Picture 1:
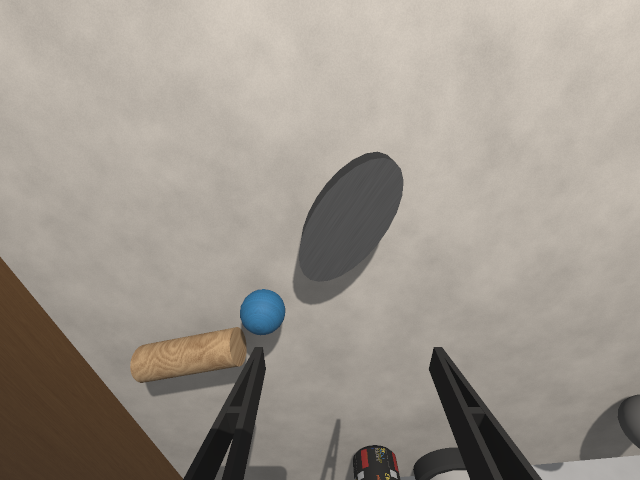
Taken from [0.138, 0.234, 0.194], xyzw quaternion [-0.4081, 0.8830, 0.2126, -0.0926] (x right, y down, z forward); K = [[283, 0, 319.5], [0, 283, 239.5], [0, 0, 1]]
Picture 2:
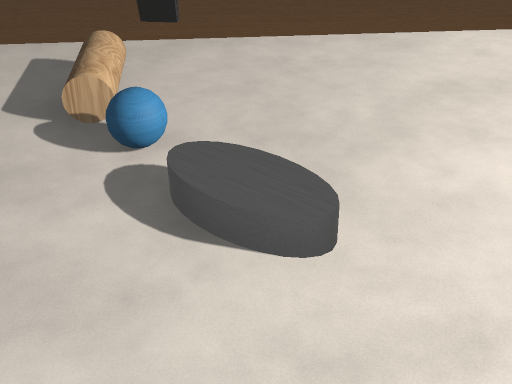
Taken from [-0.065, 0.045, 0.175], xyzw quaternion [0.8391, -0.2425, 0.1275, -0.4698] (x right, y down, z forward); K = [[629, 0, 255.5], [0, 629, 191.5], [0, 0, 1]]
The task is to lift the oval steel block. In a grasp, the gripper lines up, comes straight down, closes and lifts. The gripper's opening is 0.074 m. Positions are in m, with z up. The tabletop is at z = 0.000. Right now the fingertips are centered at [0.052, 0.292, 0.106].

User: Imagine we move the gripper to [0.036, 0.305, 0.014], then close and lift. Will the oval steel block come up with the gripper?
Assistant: No.

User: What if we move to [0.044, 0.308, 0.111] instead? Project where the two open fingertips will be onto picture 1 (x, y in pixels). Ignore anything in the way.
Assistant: [250, 393] and [413, 394]

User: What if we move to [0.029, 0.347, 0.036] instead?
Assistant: [252, 331] and [351, 330]

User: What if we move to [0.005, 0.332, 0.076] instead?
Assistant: [282, 386] and [398, 386]

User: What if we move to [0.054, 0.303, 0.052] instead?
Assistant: [265, 292] and [383, 292]

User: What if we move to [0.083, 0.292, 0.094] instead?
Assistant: [219, 298] and [385, 298]

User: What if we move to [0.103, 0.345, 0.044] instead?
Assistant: [167, 272] and [283, 272]

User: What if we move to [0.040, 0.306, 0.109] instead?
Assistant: [260, 391] and [420, 391]

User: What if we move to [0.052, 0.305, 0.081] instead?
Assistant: [256, 330] and [394, 330]
